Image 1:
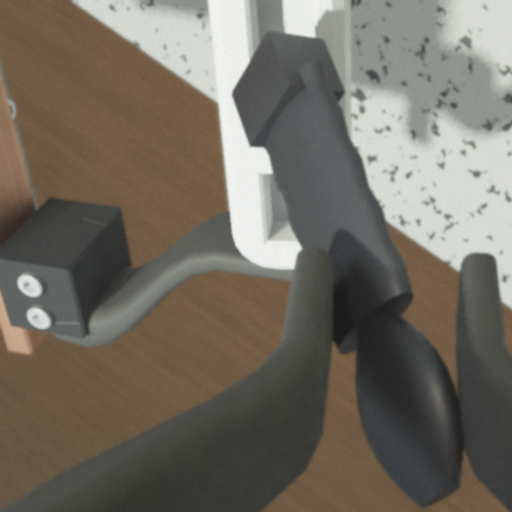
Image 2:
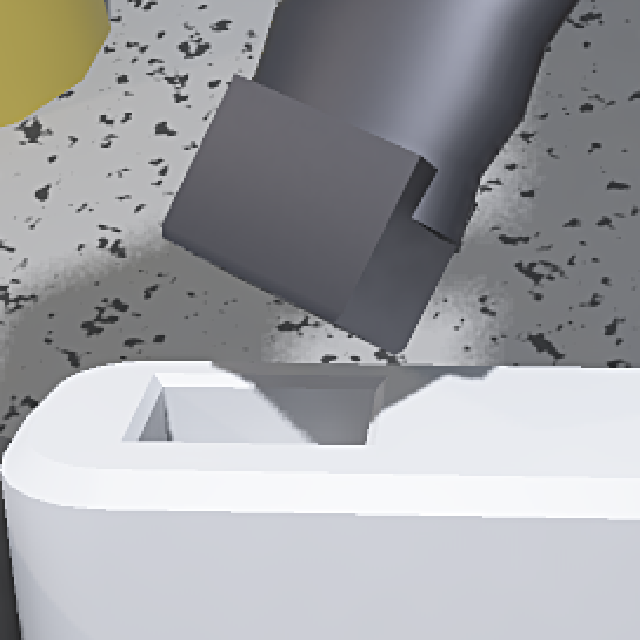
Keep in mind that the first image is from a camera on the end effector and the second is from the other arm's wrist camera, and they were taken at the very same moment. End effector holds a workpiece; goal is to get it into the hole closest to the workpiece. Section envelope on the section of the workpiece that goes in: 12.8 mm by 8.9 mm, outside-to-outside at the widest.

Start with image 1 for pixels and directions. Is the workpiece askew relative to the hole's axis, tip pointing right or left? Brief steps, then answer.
Tip at (275, 64)
50 mm back along its center line: (396, 381)
If it were straight, that would be at (214, 275)
The difference has a component of 220.2 px right
At about 9.07 px/mm, that's 220.2 / 9.07 = 24.3 mm
Its back end leans asin(24.3 / 50) = 29° that way, so its tip points left
Answer: Left

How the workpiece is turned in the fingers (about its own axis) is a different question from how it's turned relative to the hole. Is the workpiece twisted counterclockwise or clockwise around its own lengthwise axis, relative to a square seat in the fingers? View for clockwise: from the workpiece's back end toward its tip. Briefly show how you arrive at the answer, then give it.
Across its tip, its midline runs from (249, 61) to (300, 67)
Square in the fingers, that would run from (246, 72) to (304, 56)
So it's rolled about 33° clockwise
Answer: Clockwise

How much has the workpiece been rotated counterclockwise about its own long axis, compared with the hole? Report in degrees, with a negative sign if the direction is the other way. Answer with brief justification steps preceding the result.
Across its tip, its midline runs from (249, 61) to (300, 67)
Matched to the hole, that would run from (246, 70) to (304, 58)
So it's rolled about 27° clockwise
Answer: -27

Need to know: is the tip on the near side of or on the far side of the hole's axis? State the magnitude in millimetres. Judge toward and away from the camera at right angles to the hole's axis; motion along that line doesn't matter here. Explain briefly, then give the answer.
Image 1: tip at (275, 64), hole at (282, 34)
Image 2: tip at (280, 297), hole at (259, 407)
Let g be the gap along the axis, d the offset away from image 1's camera, and s the offset to the right in image 1
s ≈ 0.3 mm
In image 1 it looks 4.2 mm out along the axis: 0.4 g + 0.92 d = 4.2
In image 2 it looks 6.2 mm out along the axis: 0.92 g - 0.17 d + 0.34 s = 6.2
Solving: g = 6.9 mm, d = 1.6 mm
Answer: Far side, 1.6 mm

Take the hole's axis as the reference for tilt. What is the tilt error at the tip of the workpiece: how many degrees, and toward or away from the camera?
20° toward the camera

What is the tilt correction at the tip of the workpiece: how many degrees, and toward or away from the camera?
20° away from the camera

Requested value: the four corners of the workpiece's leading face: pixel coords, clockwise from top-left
(267, 29), (320, 37), (282, 95), (231, 90)

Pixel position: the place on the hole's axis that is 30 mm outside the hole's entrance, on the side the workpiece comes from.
(253, 132)

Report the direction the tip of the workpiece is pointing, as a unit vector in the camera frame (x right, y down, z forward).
[-0.33, -0.86, 0.39]

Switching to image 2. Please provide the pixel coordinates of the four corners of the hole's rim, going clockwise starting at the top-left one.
(162, 376), (376, 380), (364, 441), (134, 437)

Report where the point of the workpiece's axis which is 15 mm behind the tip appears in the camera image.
(397, 59)

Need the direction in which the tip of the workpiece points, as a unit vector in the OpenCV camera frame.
[-0.45, 0.89, 0.08]

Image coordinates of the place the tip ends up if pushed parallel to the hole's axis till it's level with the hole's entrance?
(285, 409)

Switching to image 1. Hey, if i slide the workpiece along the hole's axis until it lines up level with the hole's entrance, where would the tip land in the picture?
(281, 44)
